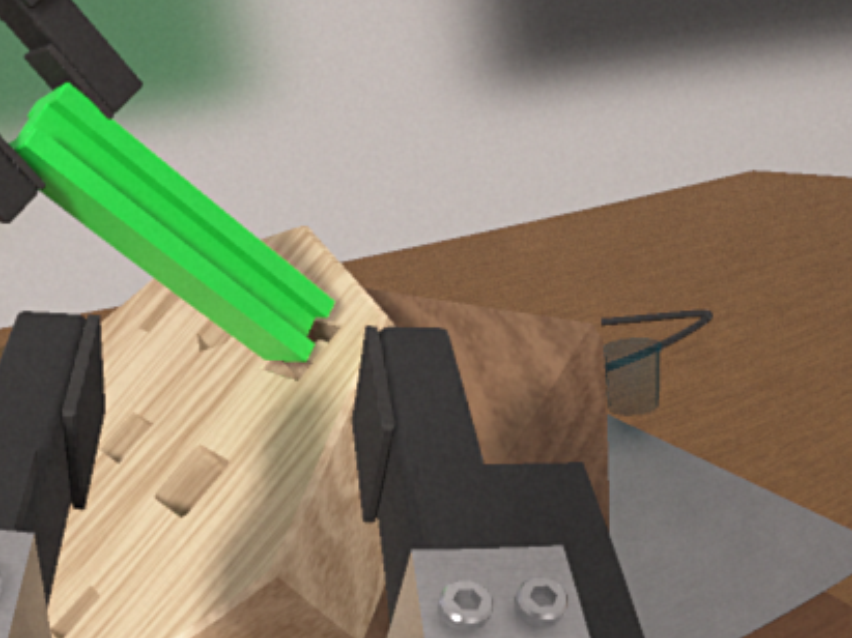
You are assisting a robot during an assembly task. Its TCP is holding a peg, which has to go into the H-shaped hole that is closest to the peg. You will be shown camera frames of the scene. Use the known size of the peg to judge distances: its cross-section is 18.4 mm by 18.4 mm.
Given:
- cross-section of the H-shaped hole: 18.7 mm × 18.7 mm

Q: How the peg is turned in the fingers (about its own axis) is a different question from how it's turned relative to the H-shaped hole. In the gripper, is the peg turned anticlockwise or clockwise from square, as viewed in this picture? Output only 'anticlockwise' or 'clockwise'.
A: anticlockwise
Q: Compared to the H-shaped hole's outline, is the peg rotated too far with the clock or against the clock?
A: against
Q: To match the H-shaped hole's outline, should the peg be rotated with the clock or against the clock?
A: with
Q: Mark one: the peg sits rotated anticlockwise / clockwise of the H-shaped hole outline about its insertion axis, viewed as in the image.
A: anticlockwise
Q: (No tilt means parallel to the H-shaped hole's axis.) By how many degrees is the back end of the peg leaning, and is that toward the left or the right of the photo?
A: 8°, toward the left.
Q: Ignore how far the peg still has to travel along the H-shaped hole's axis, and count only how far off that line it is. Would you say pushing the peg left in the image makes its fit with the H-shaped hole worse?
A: No
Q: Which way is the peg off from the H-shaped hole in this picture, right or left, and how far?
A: Right, 2.7 mm
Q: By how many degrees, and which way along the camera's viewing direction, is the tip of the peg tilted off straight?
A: 2° away from the camera
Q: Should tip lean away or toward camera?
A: toward
